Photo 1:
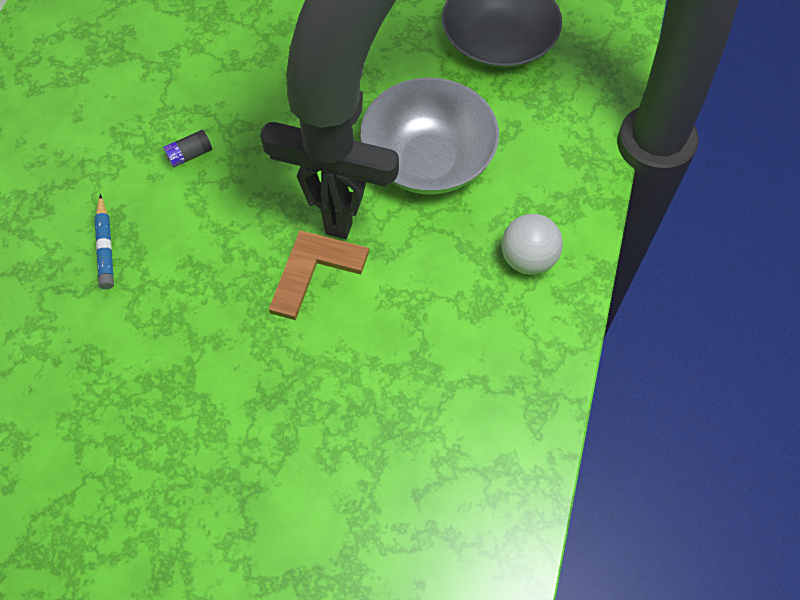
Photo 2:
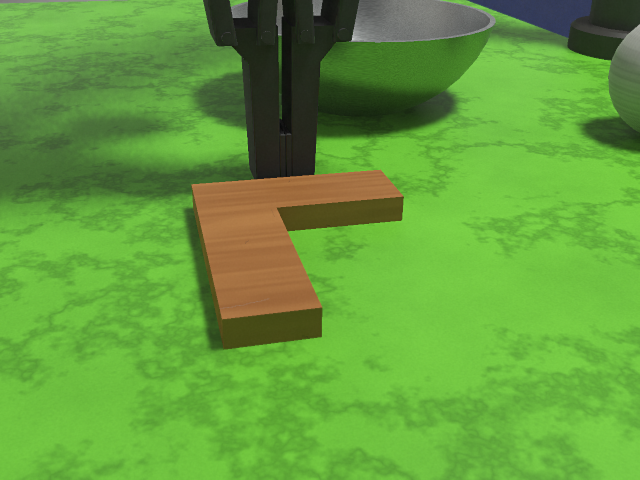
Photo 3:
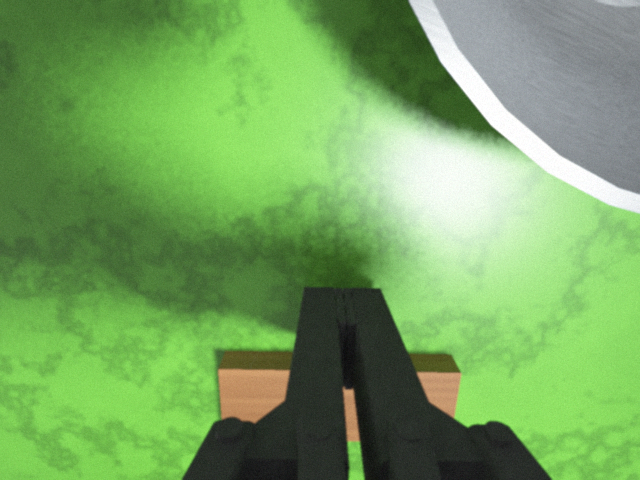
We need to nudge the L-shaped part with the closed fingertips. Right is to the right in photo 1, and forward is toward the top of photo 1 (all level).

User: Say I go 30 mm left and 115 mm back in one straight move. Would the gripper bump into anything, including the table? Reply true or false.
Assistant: true
